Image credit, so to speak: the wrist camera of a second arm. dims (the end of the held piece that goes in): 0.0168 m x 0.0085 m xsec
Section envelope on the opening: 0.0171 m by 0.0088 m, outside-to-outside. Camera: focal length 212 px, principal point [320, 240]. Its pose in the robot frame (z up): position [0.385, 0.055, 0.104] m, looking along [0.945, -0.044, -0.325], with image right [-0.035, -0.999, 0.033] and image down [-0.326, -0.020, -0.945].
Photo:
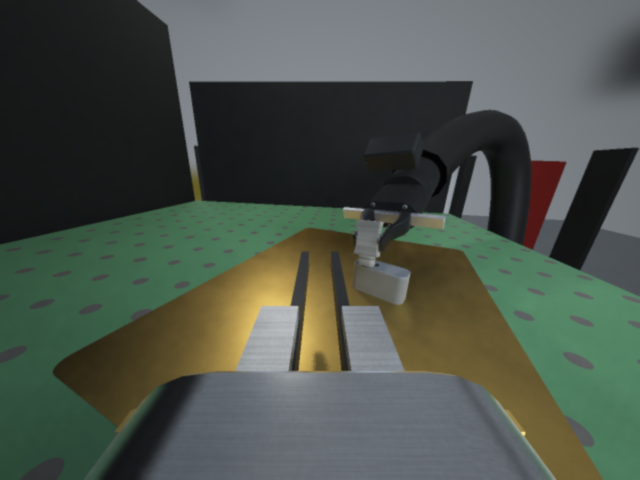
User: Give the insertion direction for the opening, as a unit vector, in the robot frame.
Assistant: [0.00, 0.00, -1.00]

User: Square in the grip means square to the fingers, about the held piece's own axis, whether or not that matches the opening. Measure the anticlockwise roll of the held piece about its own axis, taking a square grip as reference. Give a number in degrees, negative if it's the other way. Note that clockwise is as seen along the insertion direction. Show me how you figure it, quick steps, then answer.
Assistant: Across its lower end, its midline runs from [358, 263] to [373, 266]
Square in the fingers, that would run from [358, 263] to [373, 266]
So it's rolled about 0°
Final answer: 0

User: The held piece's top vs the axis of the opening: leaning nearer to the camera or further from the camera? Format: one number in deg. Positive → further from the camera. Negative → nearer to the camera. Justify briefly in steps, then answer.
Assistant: If it were straight, the held piece would be seen about 65° from end-on
It's seen about 77° from end-on
Its top leans 77 - 65 = 12° further from the camera, so its lower end points nearer to the camera
Final answer: 12

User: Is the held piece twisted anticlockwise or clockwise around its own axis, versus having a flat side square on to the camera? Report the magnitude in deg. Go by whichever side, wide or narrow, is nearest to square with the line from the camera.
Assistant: clockwise, 22 degrees

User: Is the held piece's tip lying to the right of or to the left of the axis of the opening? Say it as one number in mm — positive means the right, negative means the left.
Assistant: -3.8

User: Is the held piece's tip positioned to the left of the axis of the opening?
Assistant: yes

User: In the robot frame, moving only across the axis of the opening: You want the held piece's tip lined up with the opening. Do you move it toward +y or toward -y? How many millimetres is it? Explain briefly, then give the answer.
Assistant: Move to the right ≈ 3.8 mm, along [-0.29, -0.96, 0.00]
Move further from the camera ≈ 11.1 mm, along [0.96, -0.29, 0.00]
y: 3.8 × -0.96 + 11.1 × -0.29 = -6.9 mm
Final answer: -y, 6.9 mm

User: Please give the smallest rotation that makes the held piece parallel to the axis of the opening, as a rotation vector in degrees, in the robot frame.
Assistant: [-3, -12, 0]

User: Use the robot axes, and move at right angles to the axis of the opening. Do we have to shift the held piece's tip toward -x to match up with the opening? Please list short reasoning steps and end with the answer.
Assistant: Move to the right ≈ 3.8 mm, along [-0.29, -0.96, 0.00]
Move further from the camera ≈ 11.1 mm, along [0.96, -0.29, 0.00]
x: 3.8 × -0.29 + 11.1 × 0.96 = 9.6 mm
Final answer: no
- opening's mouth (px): [369, 263]
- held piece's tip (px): [365, 264]
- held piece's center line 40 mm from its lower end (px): [370, 222]
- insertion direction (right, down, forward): [-0.03, 0.95, 0.33]
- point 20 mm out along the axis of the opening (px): [372, 244]
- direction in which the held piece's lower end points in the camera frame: [-0.07, 0.99, 0.13]
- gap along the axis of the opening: 2.5 mm
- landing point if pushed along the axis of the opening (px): [365, 267]
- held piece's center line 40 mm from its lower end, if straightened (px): [370, 223]
